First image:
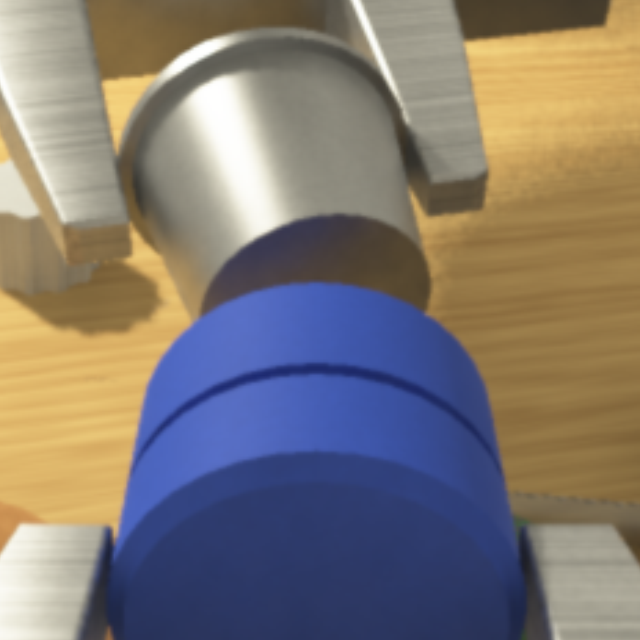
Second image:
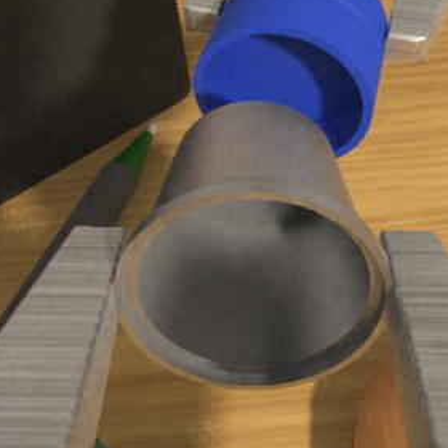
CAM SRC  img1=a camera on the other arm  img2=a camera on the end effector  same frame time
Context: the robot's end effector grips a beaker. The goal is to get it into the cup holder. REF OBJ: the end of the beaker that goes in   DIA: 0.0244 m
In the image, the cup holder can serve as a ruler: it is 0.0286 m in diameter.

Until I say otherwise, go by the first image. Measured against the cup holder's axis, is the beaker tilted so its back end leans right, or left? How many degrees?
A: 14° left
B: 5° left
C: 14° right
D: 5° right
A

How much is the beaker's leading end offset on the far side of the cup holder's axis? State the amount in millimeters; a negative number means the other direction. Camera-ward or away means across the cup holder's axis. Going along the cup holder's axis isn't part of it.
-2

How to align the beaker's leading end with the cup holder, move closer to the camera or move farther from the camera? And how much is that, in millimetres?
2 mm farther

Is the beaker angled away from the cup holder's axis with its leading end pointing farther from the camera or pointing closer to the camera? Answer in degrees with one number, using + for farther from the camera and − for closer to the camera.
10

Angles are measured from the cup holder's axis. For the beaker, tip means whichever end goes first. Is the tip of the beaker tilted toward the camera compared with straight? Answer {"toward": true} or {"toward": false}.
{"toward": false}
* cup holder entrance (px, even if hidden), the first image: [316, 433]
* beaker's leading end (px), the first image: [316, 309]
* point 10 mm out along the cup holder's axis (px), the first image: [316, 370]
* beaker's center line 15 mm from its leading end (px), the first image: [285, 220]
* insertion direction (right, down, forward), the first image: [0.00, 0.53, -0.85]
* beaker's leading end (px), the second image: [254, 167]
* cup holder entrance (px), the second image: [280, 101]
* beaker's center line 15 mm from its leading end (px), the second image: [254, 234]
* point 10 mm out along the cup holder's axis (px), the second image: [267, 140]
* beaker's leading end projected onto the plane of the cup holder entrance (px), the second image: [280, 92]
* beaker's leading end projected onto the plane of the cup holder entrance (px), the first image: [316, 416]

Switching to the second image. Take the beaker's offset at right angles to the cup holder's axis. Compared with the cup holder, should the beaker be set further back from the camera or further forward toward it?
Further back

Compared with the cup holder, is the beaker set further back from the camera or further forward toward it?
Further forward
